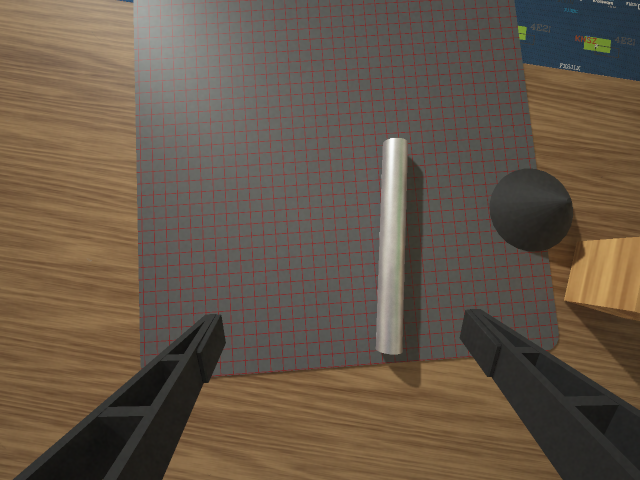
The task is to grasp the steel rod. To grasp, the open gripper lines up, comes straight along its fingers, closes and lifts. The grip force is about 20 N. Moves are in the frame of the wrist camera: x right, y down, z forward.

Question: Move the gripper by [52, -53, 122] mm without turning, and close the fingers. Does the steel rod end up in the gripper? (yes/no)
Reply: yes
